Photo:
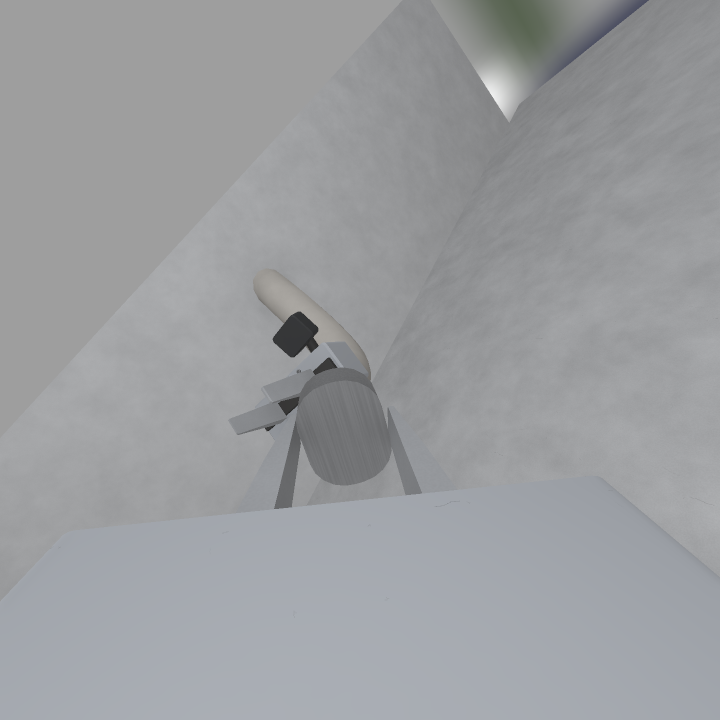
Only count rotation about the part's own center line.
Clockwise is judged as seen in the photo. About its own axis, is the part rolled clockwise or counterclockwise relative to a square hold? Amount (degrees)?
Counterclockwise, 12°
